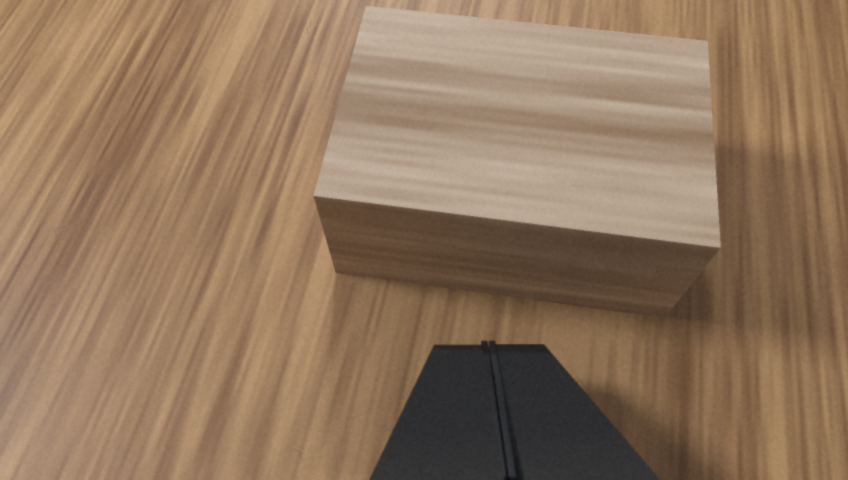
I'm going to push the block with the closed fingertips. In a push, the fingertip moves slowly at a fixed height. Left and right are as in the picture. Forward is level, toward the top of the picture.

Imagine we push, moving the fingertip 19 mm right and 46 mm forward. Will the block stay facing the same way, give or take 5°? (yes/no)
no

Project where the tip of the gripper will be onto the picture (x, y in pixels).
(567, 149)

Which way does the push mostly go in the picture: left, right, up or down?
up

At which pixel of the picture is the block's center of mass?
(514, 161)

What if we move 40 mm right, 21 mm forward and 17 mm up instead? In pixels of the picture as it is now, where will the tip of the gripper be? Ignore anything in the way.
(729, 205)

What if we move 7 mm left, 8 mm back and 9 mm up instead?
(446, 394)

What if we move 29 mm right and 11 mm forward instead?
(644, 303)
